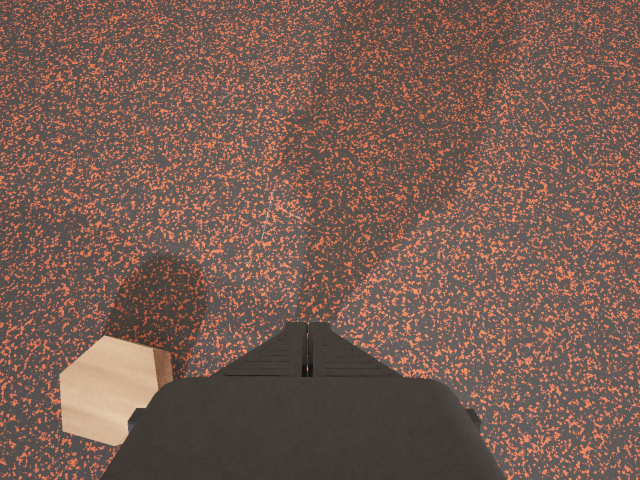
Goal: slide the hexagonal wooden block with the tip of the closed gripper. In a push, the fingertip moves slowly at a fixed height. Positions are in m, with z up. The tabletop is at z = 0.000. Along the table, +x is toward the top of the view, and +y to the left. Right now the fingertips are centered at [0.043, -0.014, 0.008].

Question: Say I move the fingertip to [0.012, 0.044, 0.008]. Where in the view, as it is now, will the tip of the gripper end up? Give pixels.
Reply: [144, 422]

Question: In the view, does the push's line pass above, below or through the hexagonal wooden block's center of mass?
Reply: Below it

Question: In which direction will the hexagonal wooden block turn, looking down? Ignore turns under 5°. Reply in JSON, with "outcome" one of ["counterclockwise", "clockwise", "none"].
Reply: {"outcome": "clockwise"}
